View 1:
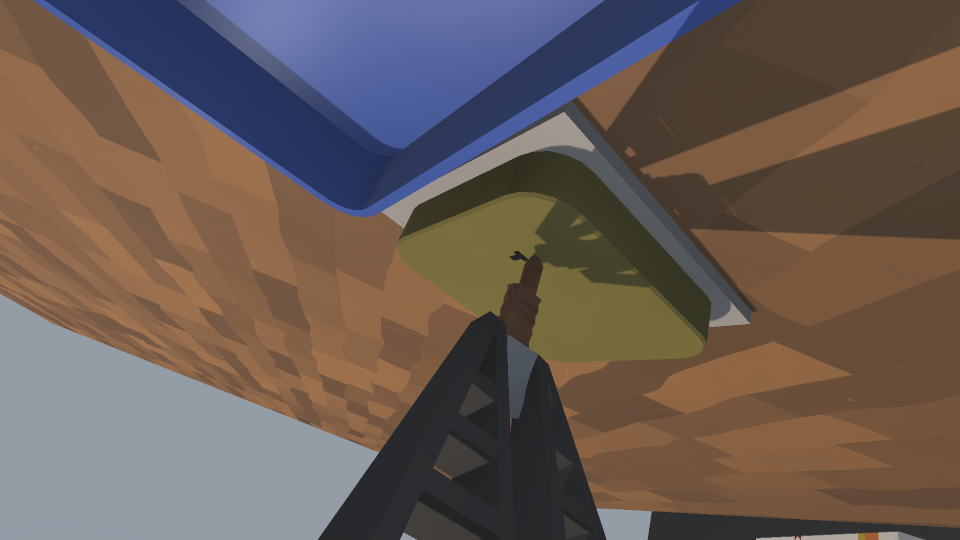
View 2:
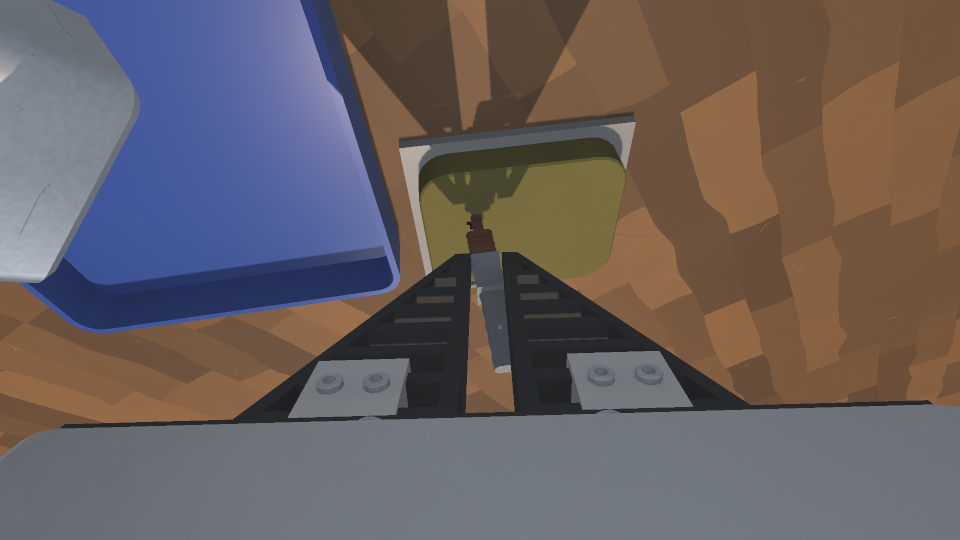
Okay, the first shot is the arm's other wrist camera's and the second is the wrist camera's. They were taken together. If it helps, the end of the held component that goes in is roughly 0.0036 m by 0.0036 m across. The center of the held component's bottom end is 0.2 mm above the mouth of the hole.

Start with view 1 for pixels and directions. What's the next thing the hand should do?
Swing the held component's rear end 2 degrees left, pivoting on its tip. Shift the held component 3.7 mm left and 2.7 mm to the far side. Then slide it straight in.
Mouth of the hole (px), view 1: (517,257)
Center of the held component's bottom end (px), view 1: (534,257)
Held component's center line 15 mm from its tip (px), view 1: (518,314)
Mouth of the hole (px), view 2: (472,225)
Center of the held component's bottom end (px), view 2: (475,216)
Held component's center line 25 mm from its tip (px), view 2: (486,267)
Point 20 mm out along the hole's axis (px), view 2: (478,266)
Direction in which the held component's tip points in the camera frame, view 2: [-0.15, -0.73, 0.67]
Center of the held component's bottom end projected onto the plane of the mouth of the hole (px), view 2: (475,215)
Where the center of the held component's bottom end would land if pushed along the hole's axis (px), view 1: (534,256)
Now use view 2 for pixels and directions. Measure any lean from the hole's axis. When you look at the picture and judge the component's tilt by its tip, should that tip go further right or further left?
The tip should go further right.
